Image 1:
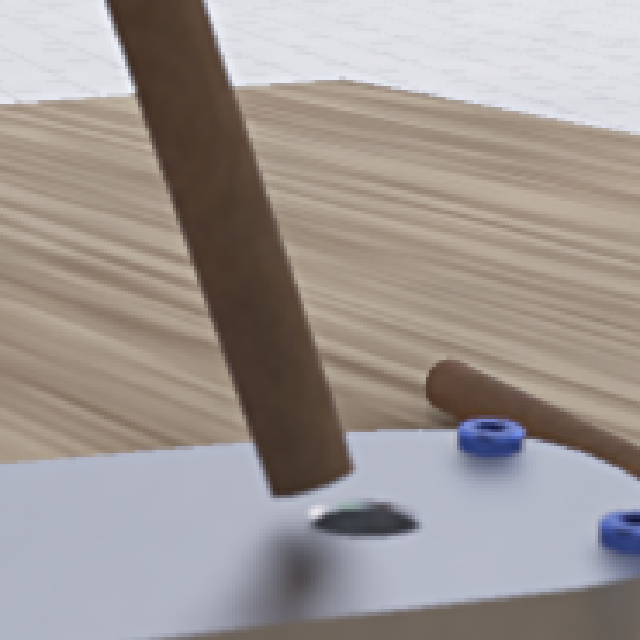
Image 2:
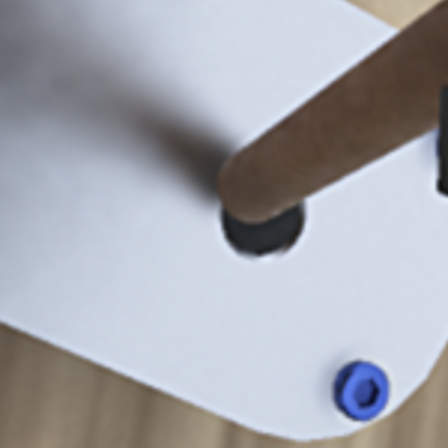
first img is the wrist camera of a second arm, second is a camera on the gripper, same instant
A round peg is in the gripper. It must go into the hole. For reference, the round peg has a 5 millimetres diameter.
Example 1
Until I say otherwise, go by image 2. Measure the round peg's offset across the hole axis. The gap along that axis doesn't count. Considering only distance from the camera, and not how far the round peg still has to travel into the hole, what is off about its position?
It is too close to the camera
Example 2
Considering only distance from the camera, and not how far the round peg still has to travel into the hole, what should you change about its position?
Move it farther from the camera
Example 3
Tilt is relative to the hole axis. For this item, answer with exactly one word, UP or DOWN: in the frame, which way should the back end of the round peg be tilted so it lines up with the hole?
DOWN
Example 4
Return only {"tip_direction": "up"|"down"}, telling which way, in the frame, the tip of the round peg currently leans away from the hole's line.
{"tip_direction": "down"}
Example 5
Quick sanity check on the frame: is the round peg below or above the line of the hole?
Above
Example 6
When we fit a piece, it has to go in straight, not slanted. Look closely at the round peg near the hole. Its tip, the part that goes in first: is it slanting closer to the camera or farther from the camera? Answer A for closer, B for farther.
B
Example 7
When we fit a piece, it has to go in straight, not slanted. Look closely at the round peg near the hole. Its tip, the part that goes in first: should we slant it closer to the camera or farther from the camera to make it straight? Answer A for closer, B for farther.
A
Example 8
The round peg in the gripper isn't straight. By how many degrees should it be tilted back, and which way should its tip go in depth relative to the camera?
15°, tip toward the camera
